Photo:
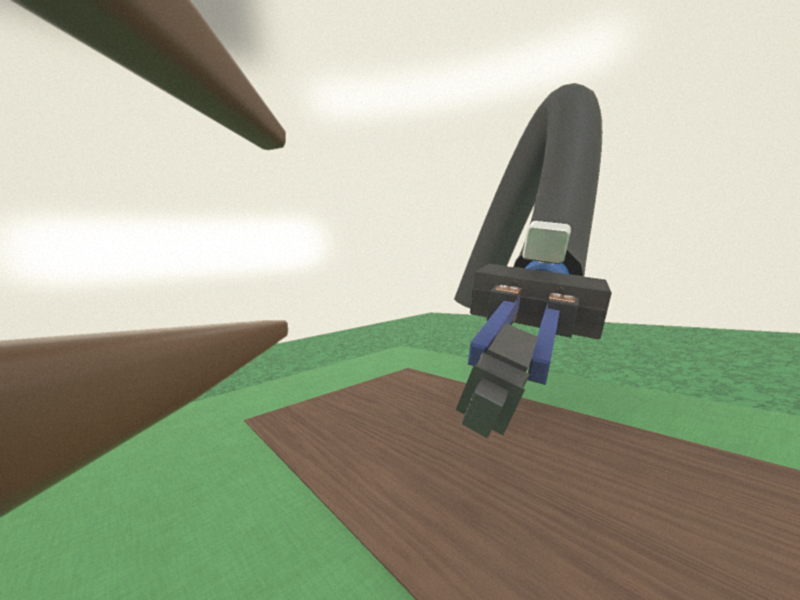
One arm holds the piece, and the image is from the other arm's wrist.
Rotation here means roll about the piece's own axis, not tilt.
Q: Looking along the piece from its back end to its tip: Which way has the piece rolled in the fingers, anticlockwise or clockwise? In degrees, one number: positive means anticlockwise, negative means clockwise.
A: 13

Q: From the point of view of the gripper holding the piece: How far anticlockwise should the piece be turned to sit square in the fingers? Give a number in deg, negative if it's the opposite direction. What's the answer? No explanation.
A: -13

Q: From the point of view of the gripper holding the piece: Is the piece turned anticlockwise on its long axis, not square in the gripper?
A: Yes

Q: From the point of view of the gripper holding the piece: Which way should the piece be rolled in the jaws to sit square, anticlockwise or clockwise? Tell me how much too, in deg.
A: Clockwise, 13°
